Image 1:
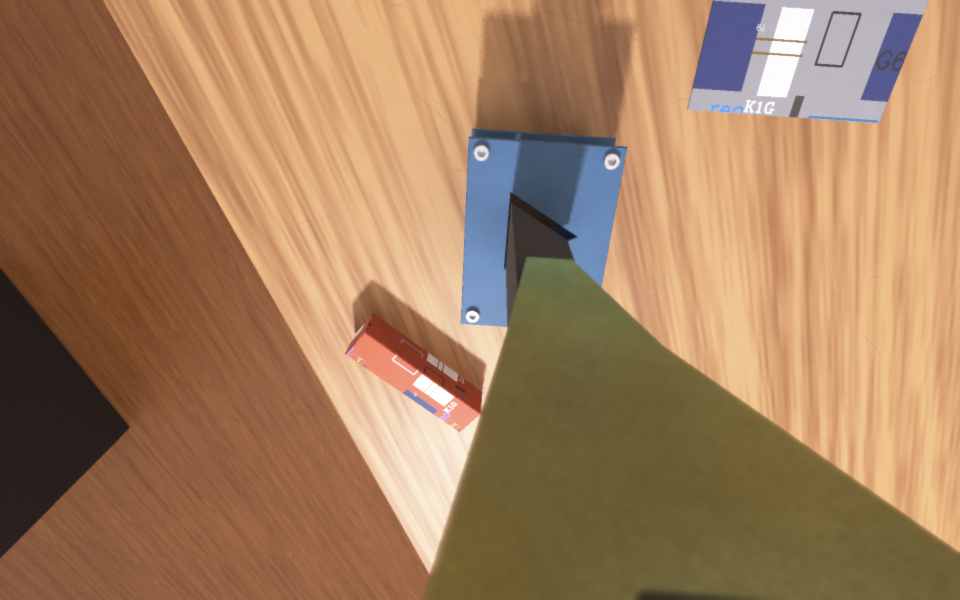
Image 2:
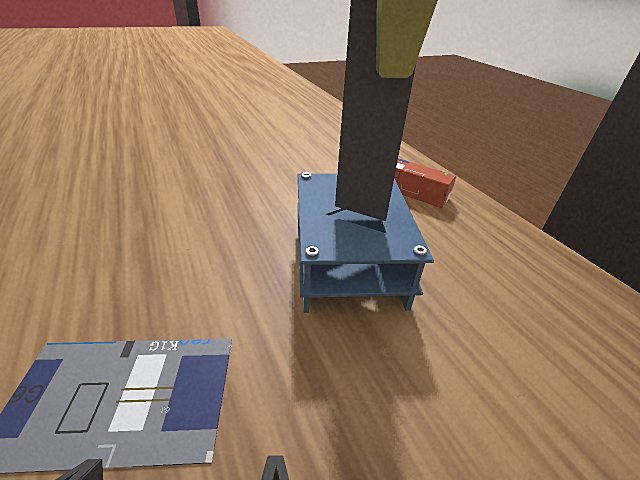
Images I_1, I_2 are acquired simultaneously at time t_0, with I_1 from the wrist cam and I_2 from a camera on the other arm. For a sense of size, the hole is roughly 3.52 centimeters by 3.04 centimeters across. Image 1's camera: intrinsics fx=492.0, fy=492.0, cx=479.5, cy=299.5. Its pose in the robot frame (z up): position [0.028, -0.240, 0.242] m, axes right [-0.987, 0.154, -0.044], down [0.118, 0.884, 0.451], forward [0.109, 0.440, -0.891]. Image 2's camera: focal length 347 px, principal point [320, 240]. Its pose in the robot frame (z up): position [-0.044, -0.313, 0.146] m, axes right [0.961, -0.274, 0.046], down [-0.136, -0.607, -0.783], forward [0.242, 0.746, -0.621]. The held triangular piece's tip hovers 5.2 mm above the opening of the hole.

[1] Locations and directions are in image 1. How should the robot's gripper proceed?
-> It's lined up and straight, so push it straight in.
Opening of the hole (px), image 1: [530, 233]
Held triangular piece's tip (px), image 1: [528, 237]
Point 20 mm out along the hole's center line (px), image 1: [532, 250]
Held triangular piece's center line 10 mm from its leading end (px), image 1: [529, 246]
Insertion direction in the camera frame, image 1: [0.04, -0.45, 0.89]
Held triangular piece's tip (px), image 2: [365, 206]
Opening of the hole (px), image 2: [361, 214]
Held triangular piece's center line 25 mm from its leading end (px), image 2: [371, 163]
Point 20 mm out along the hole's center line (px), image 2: [366, 181]
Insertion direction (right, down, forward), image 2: [-0.05, 0.78, 0.62]
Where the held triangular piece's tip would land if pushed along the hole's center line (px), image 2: [364, 214]
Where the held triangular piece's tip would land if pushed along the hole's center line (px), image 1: [527, 233]
